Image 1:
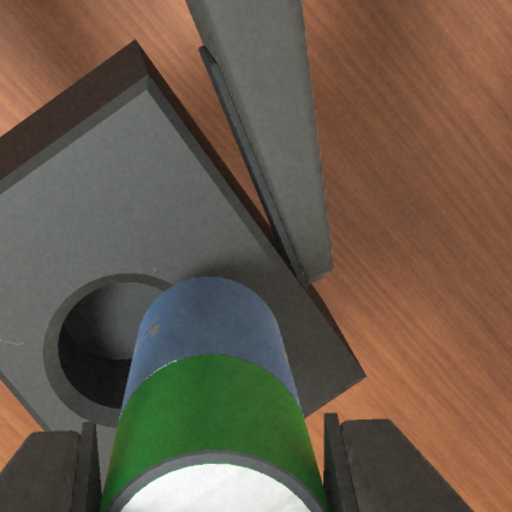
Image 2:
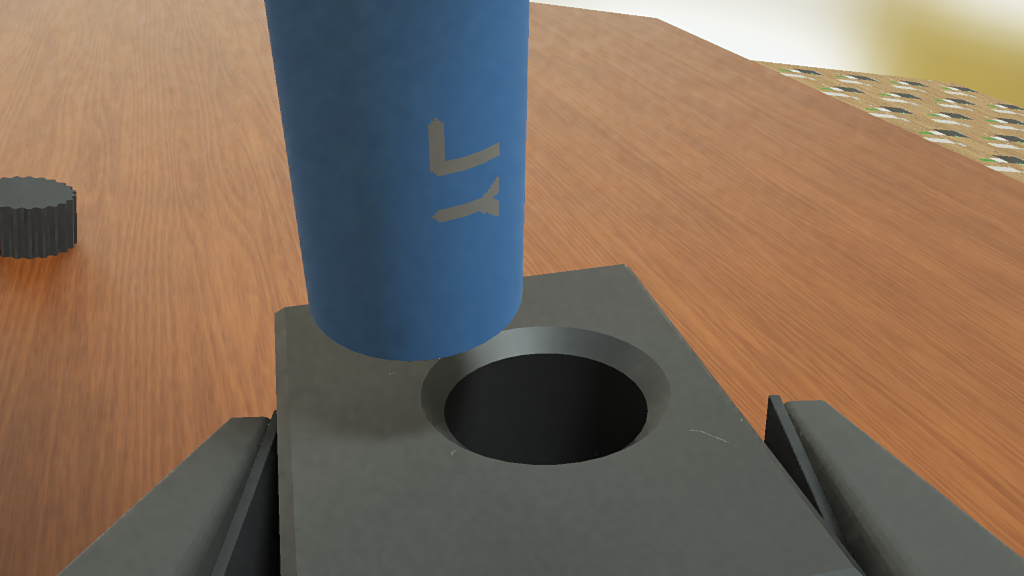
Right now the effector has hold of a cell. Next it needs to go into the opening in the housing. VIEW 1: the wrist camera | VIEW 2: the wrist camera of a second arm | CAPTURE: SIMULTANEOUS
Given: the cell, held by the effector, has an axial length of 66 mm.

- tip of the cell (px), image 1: (209, 347)
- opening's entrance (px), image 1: (127, 352)
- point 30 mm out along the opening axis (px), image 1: (140, 460)
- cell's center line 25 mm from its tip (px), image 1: (210, 406)
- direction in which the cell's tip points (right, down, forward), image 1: [0.02, -0.16, 0.99]
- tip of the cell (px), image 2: (416, 293)
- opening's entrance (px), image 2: (545, 387)
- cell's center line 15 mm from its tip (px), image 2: (407, 139)
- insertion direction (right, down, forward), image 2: [0.03, 0.89, 0.46]
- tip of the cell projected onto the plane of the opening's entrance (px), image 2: (424, 395)
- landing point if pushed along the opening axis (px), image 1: (200, 316)
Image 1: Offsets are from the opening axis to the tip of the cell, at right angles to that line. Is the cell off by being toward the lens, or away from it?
Toward the lens, 3.1 mm.
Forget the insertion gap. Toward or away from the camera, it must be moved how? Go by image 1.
Away from the camera
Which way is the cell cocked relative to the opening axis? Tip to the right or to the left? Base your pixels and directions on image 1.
right
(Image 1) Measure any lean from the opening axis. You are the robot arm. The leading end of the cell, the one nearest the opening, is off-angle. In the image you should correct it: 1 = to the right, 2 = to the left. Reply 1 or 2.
2
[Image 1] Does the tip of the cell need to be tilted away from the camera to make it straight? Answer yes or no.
no
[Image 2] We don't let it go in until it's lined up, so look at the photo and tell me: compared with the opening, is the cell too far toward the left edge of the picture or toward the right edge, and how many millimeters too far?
Toward the left edge, 11.0 mm
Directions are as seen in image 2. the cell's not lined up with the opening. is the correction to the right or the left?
to the right
